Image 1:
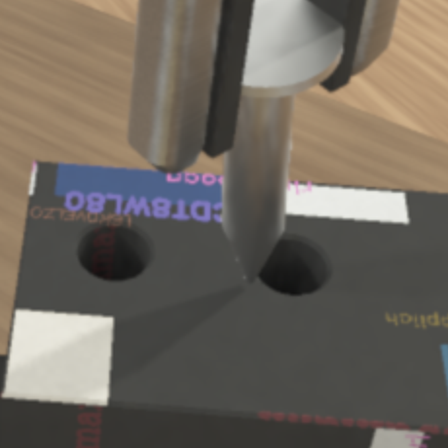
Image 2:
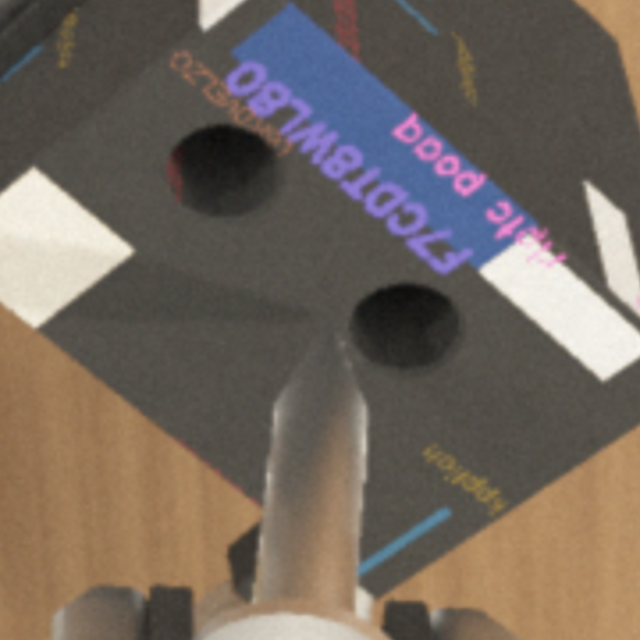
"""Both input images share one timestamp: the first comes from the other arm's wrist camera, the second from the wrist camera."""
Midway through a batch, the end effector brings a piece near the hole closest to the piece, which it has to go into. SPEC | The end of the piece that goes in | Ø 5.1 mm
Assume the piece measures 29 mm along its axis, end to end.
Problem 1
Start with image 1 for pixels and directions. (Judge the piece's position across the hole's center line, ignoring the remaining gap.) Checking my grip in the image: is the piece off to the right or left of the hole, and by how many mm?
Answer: Left, 3 mm

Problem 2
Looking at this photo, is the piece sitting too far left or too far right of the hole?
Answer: It's sitting too far left.

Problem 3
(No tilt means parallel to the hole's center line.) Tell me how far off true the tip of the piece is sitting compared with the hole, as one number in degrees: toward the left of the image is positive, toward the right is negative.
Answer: -4°

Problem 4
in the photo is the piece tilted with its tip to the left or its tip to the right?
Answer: right

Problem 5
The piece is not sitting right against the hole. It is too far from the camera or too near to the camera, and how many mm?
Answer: Too near to the camera, by 3 mm.

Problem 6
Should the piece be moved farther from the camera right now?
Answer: Yes

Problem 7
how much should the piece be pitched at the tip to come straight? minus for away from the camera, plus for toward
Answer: +5°

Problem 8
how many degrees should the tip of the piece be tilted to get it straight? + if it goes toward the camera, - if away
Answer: +5°

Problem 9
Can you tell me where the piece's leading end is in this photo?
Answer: (250, 279)

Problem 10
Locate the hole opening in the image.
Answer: (290, 264)

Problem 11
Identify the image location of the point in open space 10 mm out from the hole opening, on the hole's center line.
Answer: (307, 182)

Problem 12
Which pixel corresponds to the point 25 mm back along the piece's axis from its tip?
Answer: (261, 66)

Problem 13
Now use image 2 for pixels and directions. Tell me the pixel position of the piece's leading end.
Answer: (328, 326)

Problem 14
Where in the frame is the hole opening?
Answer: (404, 330)

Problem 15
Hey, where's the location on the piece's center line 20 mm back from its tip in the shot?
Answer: (306, 574)

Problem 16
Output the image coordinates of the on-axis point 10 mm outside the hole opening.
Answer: (418, 448)

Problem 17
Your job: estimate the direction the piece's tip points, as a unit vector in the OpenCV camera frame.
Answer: [0.14, -0.48, 0.87]

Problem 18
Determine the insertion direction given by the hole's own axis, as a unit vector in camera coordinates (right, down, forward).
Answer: [0.04, -0.49, 0.87]

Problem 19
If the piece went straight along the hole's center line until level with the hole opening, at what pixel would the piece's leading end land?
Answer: (328, 319)

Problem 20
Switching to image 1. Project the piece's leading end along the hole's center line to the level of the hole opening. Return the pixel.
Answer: (249, 284)

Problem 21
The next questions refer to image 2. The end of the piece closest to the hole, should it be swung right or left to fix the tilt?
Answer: It should be swung left.

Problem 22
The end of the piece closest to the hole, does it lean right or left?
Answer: It leans right.
